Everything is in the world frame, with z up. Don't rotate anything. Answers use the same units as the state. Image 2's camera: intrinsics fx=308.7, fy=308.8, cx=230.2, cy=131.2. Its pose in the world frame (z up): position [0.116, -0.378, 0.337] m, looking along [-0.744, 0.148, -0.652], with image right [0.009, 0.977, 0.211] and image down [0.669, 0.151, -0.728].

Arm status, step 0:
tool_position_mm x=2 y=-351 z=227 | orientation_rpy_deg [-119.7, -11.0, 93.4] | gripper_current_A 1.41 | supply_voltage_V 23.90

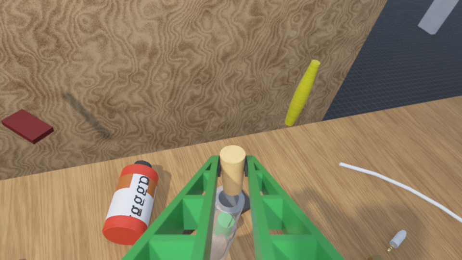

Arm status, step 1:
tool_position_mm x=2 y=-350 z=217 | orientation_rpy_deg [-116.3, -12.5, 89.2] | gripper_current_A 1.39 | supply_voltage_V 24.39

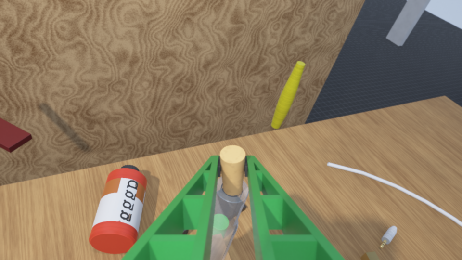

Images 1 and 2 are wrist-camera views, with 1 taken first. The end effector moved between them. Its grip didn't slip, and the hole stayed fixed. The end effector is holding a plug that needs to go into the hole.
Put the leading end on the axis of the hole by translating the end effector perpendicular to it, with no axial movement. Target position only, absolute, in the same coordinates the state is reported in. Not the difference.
x=1 y=-350 z=217

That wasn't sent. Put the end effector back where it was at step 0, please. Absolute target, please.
x=2 y=-351 z=227

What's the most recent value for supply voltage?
24.39 V

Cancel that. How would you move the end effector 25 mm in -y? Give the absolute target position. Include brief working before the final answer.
Now at x=2 y=-350 z=217
Move by x=0 y=-25 z=0
x: 2 + 0 = 2
y: -350 - 25 = -375
z: 217 + 0 = 217
Answer: x=2 y=-375 z=217
